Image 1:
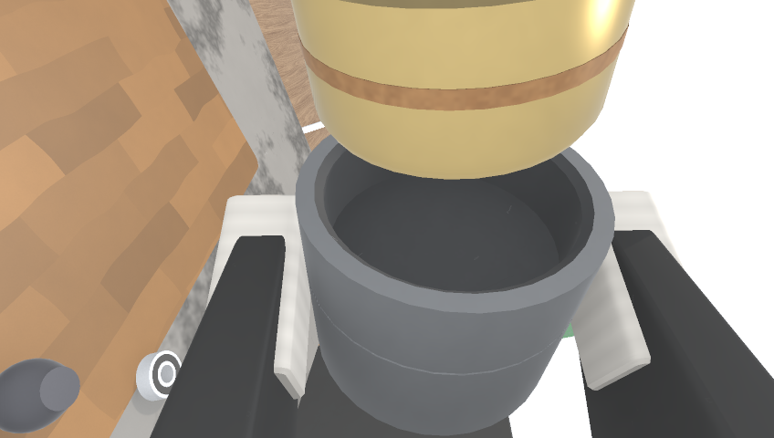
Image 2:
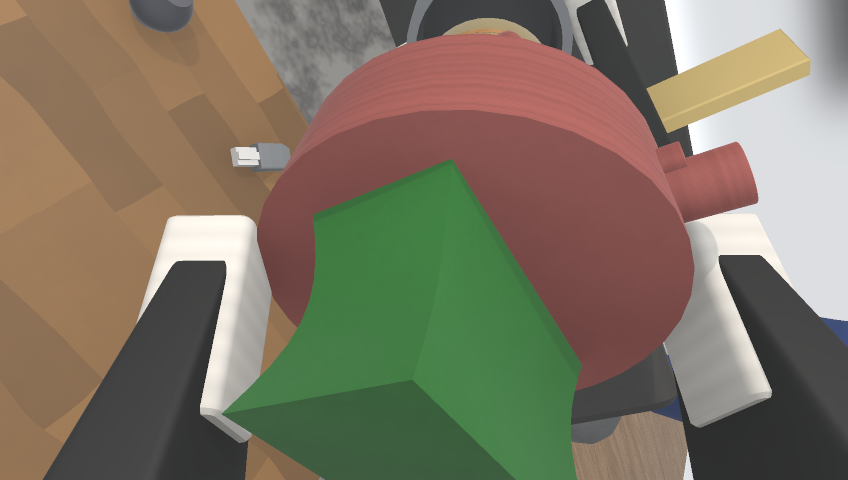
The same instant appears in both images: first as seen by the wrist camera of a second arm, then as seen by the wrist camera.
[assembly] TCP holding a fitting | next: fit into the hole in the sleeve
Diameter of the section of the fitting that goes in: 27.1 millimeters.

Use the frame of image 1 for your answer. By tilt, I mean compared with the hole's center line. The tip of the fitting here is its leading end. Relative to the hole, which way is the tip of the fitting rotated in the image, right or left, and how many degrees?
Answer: Right, 5 degrees

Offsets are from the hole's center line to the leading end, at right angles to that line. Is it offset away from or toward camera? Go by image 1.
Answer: Toward

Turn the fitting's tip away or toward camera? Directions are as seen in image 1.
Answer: toward

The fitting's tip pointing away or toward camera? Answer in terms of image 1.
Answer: away

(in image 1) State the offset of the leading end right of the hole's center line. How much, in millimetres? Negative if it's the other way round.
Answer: -1.1
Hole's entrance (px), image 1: (451, 183)
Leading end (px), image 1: (453, 93)
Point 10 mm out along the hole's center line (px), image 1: (462, 109)
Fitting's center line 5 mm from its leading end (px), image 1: (454, 44)
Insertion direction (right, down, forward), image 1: [-0.02, 0.72, 0.69]
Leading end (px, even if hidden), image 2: (486, 81)
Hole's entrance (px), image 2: (488, 51)
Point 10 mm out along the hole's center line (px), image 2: (489, 68)
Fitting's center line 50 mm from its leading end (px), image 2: (467, 251)
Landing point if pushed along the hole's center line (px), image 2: (484, 60)
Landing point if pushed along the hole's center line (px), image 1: (440, 190)

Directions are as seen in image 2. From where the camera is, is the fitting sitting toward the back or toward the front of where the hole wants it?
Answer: back

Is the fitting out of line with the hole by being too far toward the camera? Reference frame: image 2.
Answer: No
